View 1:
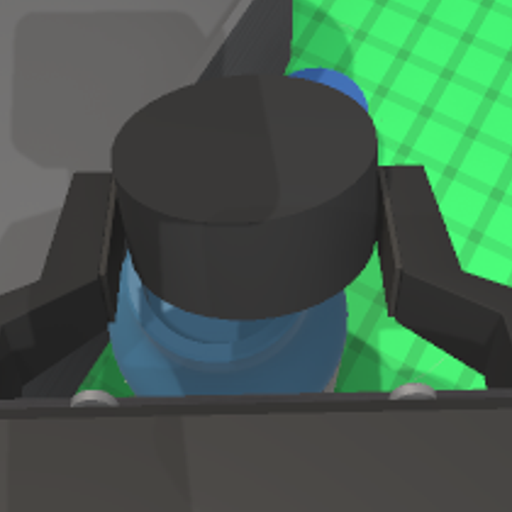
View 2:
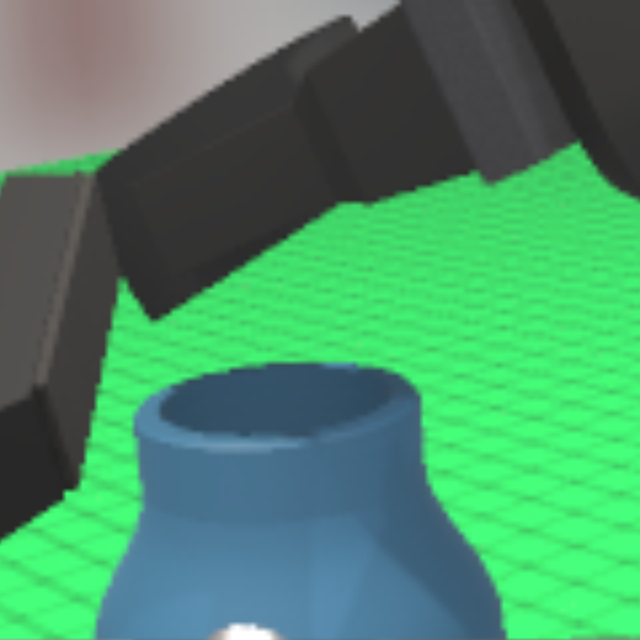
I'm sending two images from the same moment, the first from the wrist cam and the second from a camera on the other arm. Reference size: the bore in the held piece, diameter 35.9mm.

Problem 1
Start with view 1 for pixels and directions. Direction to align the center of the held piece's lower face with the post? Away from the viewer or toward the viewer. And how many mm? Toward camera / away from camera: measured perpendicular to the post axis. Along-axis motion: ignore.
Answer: 1.8 mm away

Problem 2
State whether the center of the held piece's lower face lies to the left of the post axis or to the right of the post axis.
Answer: right

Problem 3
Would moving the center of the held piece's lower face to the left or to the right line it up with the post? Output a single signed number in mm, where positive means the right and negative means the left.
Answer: -6.7

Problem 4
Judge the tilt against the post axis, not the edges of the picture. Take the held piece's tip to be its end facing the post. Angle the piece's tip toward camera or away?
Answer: away

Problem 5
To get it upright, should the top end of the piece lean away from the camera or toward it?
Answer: toward
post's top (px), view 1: (217, 268)
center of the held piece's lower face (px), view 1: (252, 234)
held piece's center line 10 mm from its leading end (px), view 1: (247, 184)
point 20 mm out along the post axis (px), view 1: (208, 227)
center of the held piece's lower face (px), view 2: (291, 233)
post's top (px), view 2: (275, 399)
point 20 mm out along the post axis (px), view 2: (261, 233)
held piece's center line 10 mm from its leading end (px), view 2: (246, 162)
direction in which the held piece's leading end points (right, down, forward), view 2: [0.53, 0.84, 0.10]
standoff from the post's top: 18.5 mm
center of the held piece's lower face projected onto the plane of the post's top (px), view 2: (303, 383)
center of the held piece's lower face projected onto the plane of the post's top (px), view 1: (255, 271)

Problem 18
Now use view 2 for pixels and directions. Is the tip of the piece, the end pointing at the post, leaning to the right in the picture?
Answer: Yes

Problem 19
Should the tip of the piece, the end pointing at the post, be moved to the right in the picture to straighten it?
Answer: No

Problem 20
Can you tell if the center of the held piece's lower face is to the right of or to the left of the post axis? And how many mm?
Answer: 3.5 mm right

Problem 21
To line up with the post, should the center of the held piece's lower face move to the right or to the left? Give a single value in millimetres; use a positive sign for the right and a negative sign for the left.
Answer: -3.5

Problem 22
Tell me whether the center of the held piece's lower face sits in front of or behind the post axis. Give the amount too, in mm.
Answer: 6.0 mm behind

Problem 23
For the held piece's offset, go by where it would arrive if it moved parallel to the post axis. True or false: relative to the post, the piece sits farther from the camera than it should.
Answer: True
